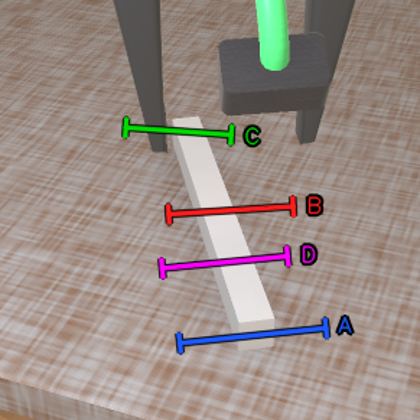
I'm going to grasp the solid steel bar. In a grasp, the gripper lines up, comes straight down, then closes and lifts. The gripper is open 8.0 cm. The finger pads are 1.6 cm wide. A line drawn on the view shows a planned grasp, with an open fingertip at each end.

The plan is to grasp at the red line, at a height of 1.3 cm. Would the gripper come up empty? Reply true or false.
false
